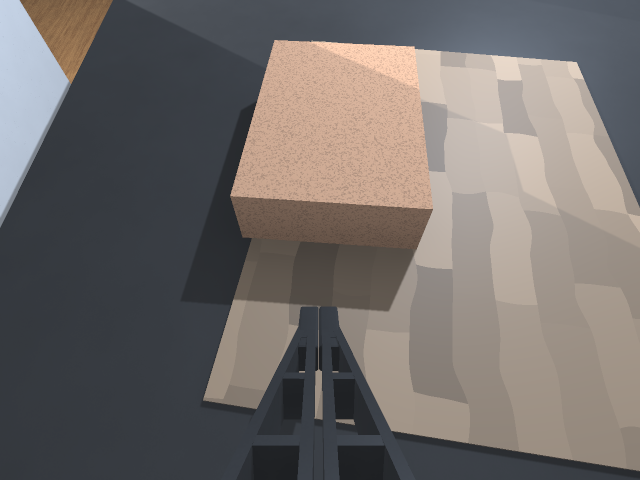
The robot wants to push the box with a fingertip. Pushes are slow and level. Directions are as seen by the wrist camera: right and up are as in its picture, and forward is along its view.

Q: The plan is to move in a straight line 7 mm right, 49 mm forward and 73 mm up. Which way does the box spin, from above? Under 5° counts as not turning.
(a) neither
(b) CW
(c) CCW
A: a

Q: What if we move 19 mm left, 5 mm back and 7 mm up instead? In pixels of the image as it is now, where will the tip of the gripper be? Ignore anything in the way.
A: [278, 304]

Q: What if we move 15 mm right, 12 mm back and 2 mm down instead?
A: [351, 327]

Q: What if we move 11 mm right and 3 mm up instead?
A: [341, 311]

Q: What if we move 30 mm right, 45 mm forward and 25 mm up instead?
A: [368, 261]

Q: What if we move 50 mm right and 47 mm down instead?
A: [420, 413]

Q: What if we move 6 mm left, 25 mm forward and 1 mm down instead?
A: [307, 309]

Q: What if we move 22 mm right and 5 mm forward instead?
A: [363, 315]

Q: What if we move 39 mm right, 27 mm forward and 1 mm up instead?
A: [387, 305]
